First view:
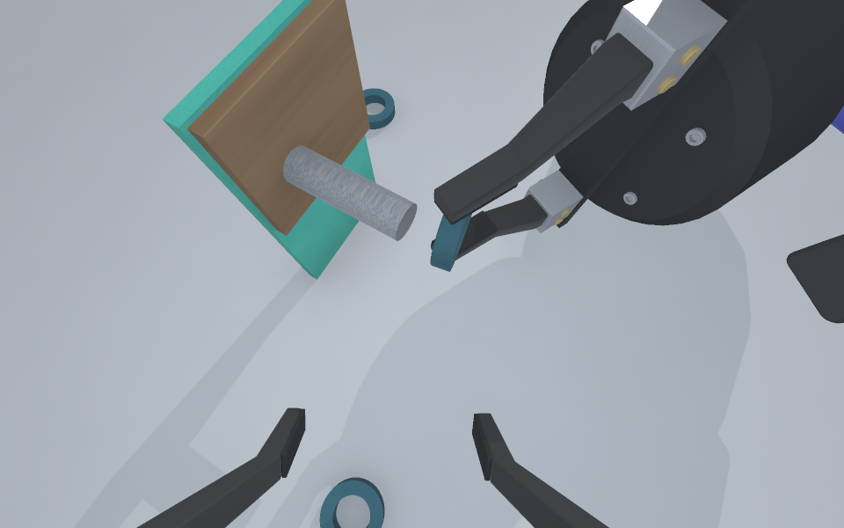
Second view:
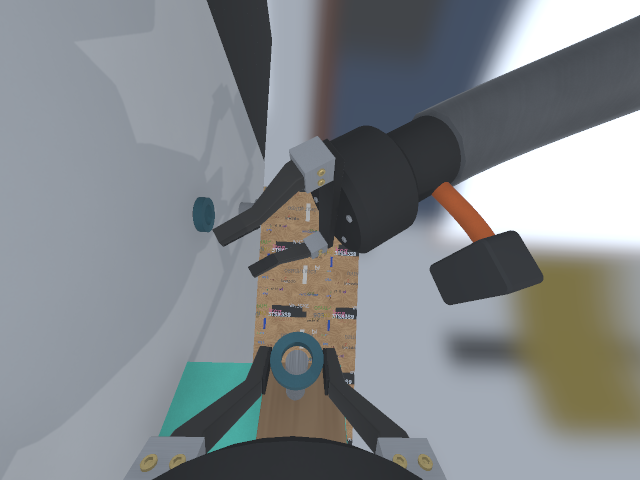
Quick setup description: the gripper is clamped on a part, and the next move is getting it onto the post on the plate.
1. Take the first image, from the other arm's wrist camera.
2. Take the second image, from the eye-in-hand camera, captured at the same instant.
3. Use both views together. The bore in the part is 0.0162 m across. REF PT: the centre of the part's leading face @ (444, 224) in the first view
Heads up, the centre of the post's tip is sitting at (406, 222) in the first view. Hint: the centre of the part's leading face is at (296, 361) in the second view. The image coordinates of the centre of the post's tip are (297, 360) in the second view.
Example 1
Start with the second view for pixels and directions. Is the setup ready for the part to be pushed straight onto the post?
Not yet. Tilt the part's rear end 9° away from the viewer, pivoting on its leading end. Move the part 6 mm away from the viewer. Then slide it straight on.
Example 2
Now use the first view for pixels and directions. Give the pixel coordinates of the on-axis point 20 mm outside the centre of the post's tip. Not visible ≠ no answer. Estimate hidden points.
(461, 251)
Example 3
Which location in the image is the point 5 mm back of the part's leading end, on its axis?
(459, 229)
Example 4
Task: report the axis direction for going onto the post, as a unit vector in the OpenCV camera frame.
[-0.86, -0.48, 0.17]
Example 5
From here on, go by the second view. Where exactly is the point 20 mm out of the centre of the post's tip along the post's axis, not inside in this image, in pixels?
(297, 343)
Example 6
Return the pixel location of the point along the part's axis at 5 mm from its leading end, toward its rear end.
(297, 358)
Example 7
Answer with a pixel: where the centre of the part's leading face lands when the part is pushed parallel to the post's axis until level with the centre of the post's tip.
(296, 370)
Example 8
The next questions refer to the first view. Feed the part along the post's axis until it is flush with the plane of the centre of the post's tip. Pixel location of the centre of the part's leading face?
(415, 209)
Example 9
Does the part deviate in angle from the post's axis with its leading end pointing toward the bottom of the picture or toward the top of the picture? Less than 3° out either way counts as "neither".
down
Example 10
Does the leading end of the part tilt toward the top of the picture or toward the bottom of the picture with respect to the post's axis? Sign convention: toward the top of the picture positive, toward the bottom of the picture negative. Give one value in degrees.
-9
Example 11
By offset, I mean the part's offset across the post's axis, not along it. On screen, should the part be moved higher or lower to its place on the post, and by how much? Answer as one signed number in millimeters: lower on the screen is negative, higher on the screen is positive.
-5 mm
